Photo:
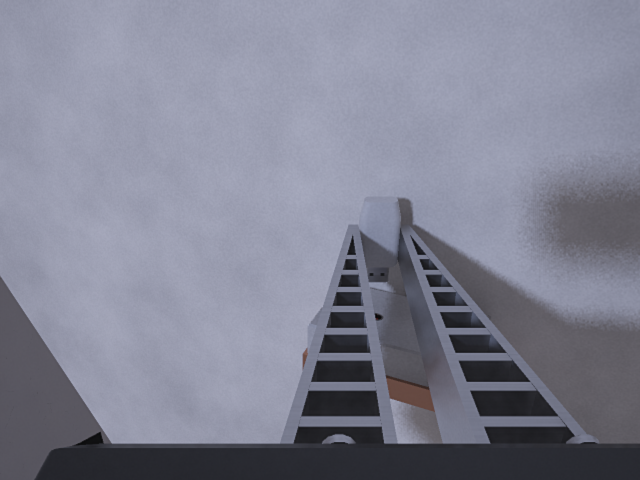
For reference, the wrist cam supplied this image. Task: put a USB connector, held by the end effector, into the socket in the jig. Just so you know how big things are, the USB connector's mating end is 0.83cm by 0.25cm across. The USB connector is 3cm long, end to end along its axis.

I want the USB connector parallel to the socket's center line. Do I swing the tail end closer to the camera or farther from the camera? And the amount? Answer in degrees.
2 degrees farther
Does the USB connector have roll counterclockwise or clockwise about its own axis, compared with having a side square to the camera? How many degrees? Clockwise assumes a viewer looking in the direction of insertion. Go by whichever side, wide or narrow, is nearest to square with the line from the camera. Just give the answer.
8 degrees counterclockwise
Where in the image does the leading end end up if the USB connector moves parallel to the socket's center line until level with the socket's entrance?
(374, 304)
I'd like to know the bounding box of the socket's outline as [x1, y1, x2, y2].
[355, 310, 381, 319]
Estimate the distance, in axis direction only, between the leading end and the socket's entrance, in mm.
9
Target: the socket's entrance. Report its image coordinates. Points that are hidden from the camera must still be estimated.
(368, 315)
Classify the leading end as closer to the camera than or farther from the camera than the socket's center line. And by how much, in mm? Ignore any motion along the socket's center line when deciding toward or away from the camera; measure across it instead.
7 mm farther
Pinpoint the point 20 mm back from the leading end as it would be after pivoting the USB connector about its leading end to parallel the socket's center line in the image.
(380, 227)
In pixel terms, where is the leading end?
(376, 280)
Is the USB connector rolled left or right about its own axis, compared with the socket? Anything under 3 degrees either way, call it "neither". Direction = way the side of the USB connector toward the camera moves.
Right
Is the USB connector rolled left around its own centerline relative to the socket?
No
